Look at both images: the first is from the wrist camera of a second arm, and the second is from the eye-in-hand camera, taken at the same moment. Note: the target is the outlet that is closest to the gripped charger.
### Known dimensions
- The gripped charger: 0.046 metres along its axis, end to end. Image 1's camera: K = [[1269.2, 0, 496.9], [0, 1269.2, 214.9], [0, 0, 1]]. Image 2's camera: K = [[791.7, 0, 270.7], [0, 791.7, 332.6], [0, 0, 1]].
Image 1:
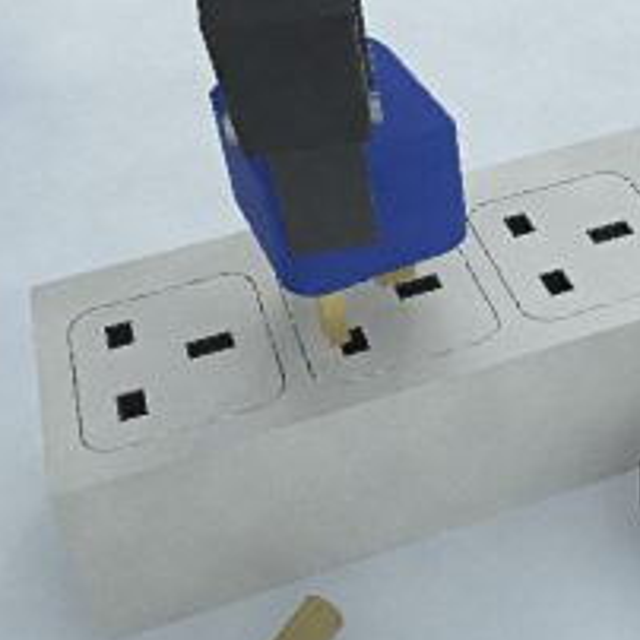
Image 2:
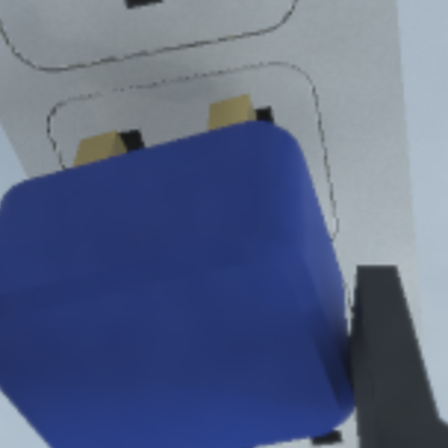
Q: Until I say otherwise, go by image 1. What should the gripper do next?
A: Twist the gripped charger 6 degrees clockwise, as seen from its rear end. Shift the gripped charger 4 mm right and 1 mm farther from the camera. Then push it straight in.
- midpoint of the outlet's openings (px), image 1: (383,296)
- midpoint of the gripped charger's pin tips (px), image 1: (361,290)
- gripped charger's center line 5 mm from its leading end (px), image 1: (357,271)
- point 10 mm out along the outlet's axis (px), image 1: (377,258)
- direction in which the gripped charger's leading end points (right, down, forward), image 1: [0.08, 0.80, 0.59]
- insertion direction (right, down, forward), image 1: [0.08, 0.80, 0.59]
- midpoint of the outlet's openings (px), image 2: (200,182)
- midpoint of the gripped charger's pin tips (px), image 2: (189,174)
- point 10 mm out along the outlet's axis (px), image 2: (196,218)
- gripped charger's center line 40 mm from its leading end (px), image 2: (167,351)
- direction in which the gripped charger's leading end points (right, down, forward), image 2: [0.00, -0.72, 0.69]
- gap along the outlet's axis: 3 mm
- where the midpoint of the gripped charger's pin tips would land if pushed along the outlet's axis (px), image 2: (190,162)
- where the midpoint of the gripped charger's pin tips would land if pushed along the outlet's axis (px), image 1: (363,303)
